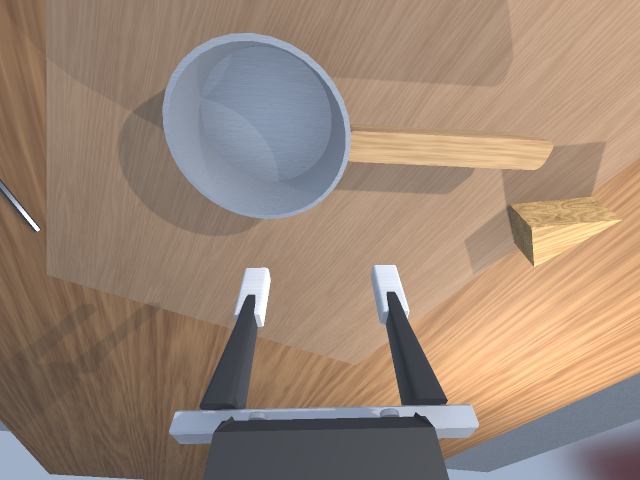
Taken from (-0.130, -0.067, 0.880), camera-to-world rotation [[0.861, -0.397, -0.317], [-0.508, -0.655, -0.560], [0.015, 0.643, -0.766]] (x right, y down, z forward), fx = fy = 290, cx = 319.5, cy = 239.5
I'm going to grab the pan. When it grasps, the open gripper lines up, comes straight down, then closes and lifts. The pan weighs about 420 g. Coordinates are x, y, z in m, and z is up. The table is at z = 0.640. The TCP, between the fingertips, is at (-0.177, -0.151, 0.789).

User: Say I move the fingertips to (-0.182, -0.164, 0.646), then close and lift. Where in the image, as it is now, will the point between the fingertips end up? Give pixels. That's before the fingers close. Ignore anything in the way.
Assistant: (321, 162)

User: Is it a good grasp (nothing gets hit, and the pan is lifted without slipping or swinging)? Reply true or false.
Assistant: false

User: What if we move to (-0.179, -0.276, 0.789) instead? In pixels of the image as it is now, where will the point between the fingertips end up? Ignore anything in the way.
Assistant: (409, 380)

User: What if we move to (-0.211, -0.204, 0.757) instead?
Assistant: (317, 303)
